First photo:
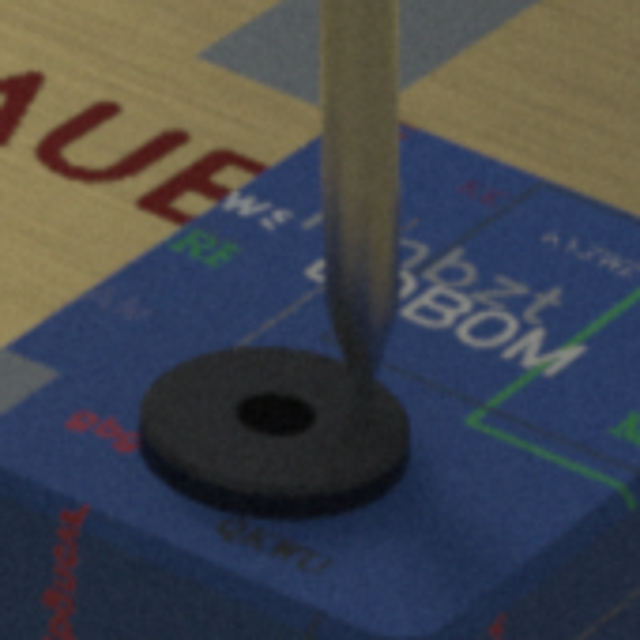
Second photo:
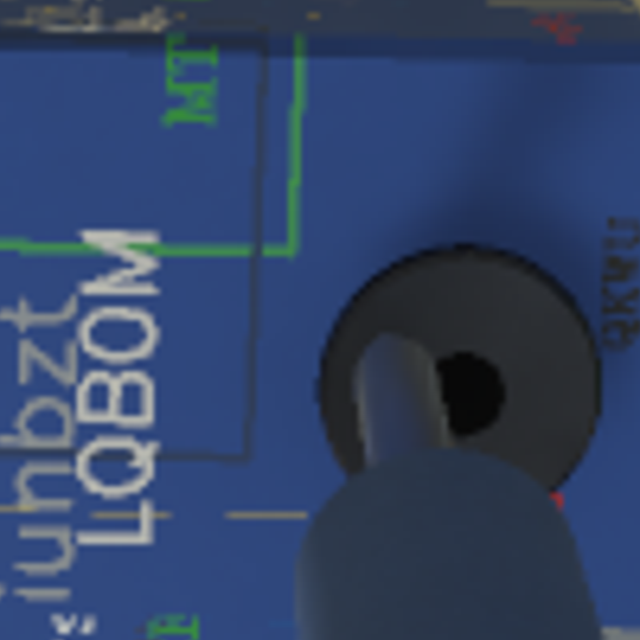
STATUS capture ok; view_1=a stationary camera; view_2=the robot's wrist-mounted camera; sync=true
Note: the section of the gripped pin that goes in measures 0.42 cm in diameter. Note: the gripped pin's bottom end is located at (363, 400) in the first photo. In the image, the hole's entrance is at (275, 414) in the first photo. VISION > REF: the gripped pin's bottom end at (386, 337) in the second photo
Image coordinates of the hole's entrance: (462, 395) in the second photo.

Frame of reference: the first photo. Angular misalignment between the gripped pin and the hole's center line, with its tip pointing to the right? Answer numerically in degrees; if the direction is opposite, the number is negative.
5
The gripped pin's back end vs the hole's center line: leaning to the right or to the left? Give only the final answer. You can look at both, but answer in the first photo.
Left
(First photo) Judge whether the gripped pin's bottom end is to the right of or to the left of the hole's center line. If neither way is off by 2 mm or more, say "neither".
Right
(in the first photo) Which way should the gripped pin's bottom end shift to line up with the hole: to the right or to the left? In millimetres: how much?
4.7 mm left
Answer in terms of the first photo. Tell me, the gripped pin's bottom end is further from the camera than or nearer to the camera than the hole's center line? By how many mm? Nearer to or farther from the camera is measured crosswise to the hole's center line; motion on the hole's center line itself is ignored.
2.0 mm further
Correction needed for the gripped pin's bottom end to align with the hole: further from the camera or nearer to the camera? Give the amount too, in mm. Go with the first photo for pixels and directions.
2.0 mm nearer
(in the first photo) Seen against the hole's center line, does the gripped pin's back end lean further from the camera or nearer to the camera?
Further
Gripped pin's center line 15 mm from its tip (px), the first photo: (360, 157)
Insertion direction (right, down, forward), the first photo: [-0.06, 0.85, 0.53]
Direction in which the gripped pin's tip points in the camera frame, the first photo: [0.03, 0.88, 0.48]
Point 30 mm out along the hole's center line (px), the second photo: (518, 552)
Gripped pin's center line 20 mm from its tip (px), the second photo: (414, 474)
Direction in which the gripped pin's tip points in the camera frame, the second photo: [0.00, -0.50, 0.86]
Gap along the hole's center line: 0.2 mm
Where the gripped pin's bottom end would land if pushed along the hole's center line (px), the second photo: (386, 336)
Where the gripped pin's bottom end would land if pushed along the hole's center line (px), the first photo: (363, 403)
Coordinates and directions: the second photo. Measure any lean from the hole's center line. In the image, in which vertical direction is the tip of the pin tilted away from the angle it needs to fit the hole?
Up
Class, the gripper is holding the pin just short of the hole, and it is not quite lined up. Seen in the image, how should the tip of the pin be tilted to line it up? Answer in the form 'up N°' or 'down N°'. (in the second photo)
down 6°
